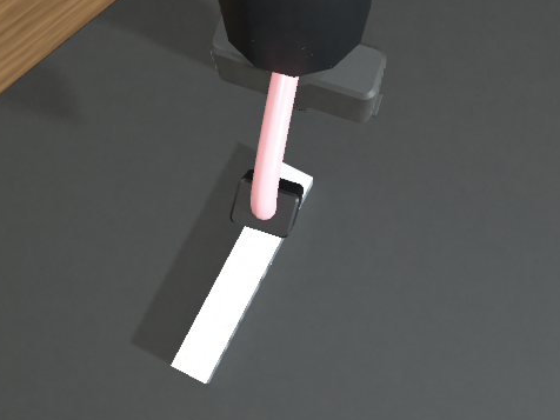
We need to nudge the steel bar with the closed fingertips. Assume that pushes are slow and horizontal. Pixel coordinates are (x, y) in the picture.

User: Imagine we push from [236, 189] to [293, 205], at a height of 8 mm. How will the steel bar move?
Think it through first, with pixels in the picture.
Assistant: In the picture, it goes mostly right.
The center of mass is at [244, 271].
The push's line passes above the center of mass.
Pushing right, above the center of mass, turns it clockwise.
Answer: It slides, and turns clockwise by about 15° (seen from above).
